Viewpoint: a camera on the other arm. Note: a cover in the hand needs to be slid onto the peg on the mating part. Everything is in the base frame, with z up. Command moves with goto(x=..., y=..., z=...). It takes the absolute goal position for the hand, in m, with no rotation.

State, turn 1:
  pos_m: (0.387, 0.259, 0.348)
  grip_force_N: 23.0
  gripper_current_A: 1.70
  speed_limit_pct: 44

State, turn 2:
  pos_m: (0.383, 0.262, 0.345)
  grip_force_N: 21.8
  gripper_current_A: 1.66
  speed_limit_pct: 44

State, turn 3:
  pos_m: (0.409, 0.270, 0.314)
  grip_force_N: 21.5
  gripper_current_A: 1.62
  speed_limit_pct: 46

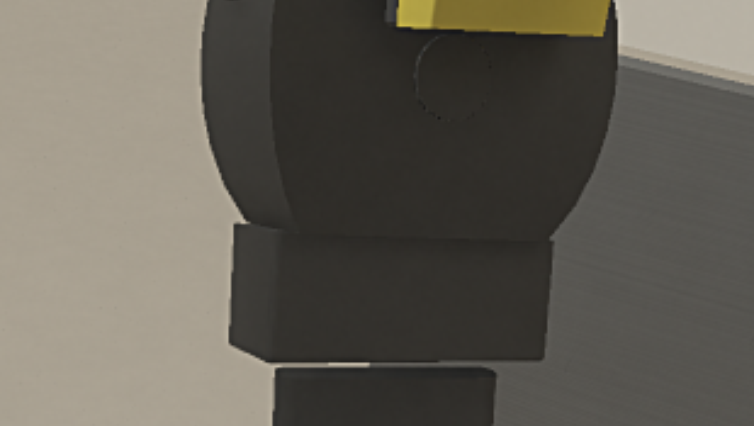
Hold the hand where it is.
goto(x=0.409, y=0.270, z=0.314)
